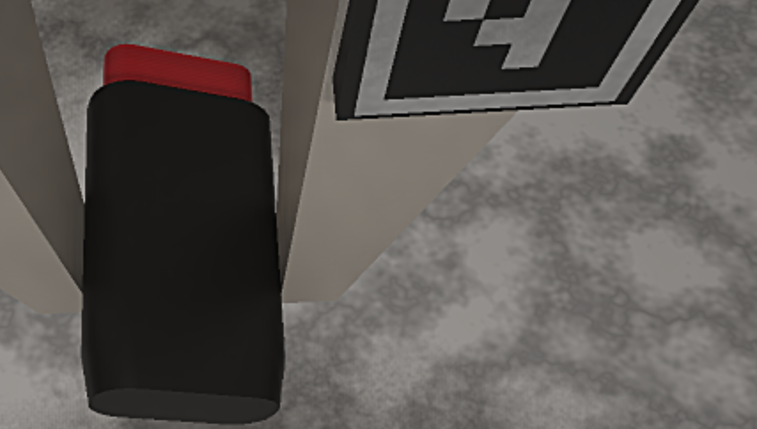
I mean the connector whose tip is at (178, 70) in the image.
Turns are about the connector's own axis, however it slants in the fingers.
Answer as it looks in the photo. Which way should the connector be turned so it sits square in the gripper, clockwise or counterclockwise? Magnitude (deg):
counterclockwise, 20 degrees
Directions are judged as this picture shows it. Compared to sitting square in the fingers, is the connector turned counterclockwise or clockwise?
clockwise
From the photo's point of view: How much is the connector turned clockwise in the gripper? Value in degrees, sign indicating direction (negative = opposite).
20
